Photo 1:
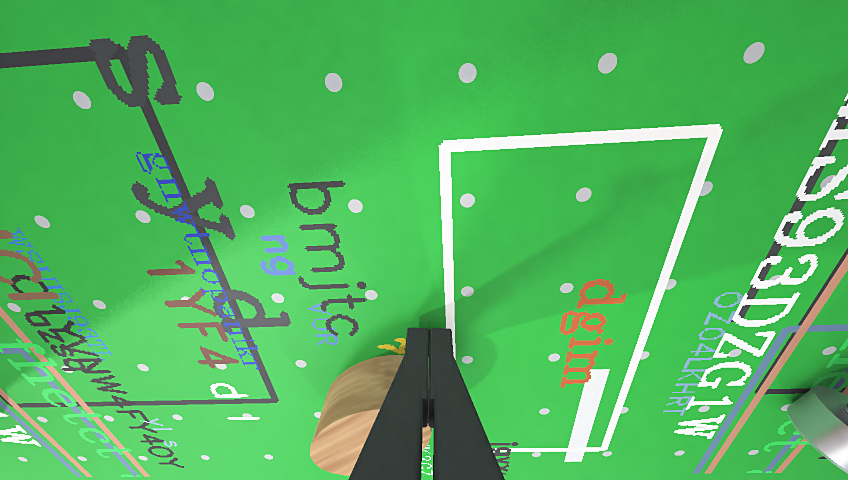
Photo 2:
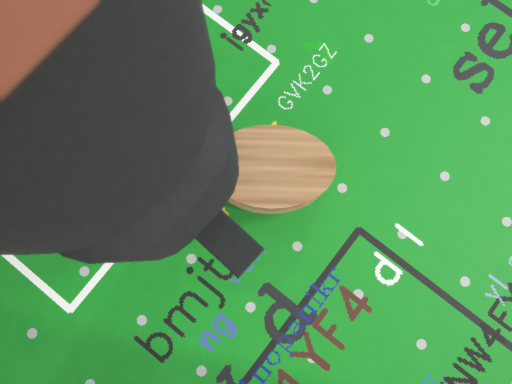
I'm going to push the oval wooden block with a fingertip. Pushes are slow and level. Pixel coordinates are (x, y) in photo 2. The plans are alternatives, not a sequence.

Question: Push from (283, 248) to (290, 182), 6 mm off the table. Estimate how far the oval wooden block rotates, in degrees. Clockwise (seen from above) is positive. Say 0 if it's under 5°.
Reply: -32

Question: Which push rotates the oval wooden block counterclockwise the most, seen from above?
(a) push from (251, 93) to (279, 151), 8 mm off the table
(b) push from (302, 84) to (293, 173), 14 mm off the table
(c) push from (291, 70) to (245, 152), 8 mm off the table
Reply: (c)

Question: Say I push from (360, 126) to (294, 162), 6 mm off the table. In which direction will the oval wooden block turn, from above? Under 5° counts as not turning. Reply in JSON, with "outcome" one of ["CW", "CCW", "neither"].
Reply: {"outcome": "neither"}

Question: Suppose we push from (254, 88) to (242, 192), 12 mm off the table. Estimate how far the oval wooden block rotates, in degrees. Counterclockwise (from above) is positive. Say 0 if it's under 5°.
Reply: 58

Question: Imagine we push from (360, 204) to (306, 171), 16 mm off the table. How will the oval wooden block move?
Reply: It slides, and turns counterclockwise by about 10° (seen from above).

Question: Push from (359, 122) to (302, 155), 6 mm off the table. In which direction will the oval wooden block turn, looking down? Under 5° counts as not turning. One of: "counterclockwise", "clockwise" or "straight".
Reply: straight
